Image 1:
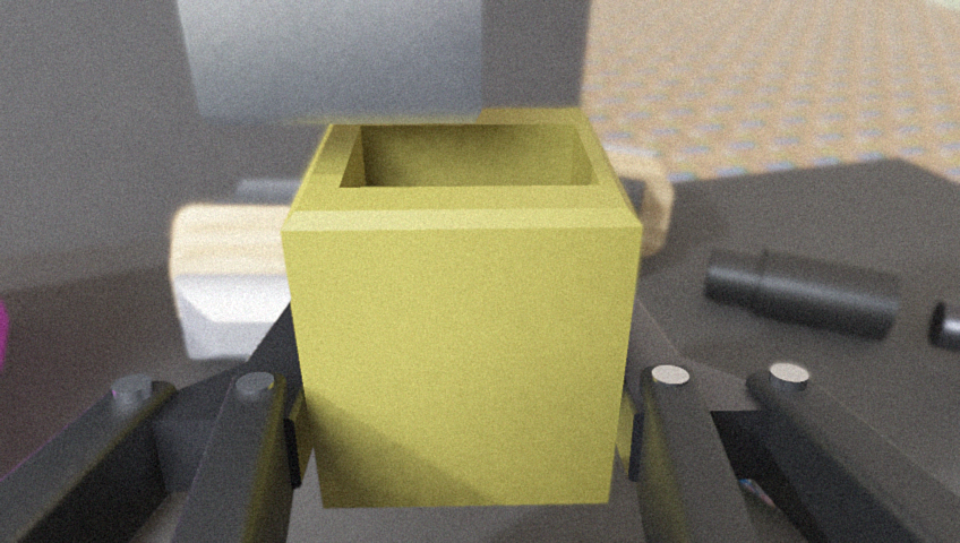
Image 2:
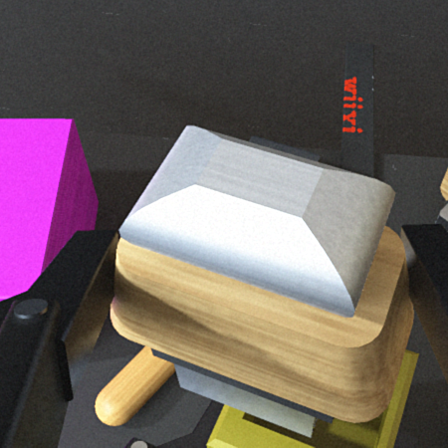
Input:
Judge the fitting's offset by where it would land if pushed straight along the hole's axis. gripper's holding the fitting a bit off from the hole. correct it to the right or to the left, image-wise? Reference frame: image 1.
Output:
to the right

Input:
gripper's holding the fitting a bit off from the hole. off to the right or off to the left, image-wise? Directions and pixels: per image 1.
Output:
to the left

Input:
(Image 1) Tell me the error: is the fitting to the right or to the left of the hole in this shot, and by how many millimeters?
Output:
To the left, 14.8 millimeters
